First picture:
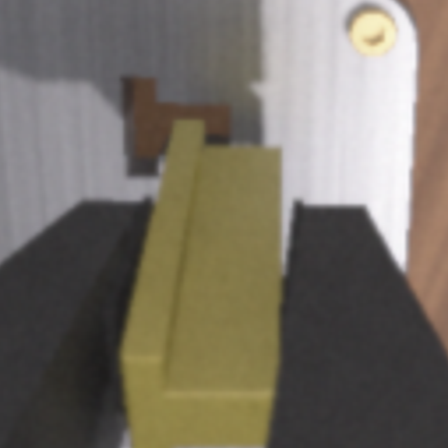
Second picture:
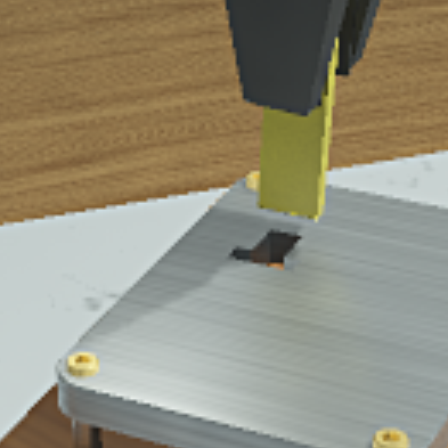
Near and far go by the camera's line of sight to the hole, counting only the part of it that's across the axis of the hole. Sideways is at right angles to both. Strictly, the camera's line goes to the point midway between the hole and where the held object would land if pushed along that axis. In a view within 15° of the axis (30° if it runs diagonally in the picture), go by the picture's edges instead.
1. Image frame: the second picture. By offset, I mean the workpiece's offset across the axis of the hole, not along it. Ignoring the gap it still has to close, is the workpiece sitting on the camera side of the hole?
No

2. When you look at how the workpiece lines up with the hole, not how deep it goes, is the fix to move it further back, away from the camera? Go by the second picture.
No

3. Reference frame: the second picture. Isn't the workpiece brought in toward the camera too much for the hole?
No

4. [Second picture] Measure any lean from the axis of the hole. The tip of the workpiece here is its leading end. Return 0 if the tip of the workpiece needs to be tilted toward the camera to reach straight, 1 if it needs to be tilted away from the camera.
1

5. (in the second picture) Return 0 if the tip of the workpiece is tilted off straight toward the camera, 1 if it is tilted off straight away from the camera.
0

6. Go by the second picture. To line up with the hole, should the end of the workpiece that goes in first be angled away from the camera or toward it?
away

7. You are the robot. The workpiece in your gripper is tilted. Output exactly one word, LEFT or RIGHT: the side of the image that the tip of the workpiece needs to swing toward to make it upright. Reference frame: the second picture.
RIGHT

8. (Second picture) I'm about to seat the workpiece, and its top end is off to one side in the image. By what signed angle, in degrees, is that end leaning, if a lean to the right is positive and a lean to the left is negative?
3°

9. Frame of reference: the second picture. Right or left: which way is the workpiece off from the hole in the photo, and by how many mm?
Right, 4.7 mm

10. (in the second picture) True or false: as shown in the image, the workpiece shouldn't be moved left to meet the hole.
False
